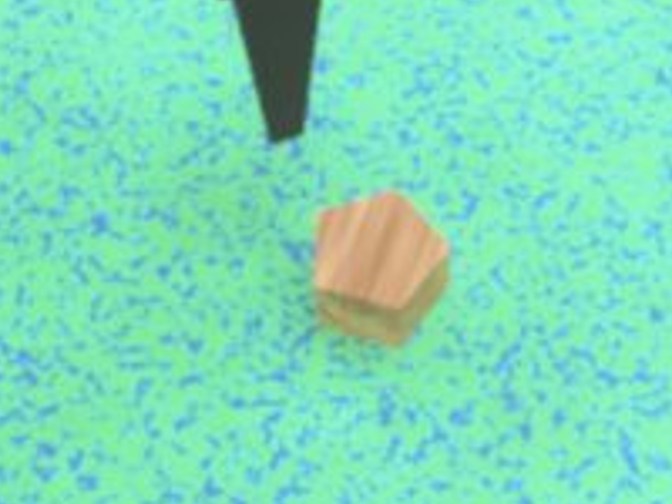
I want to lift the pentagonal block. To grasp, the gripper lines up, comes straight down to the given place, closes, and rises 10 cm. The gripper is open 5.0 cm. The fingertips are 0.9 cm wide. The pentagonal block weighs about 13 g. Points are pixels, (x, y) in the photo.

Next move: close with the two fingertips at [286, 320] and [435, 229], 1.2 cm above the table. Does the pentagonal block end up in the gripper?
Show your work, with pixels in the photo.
Way in: clear.
The fingers overlap it by 1.0 cm from their tips.
Width at the pads: 3.6 cm
Once gripped, the pads press on it head-on.
Weight: about 13 g
Center of mass: [376, 268], 0.2 cm horizontally from the middle of where it's gripped
The pads can hold that.
Answer: Yes.
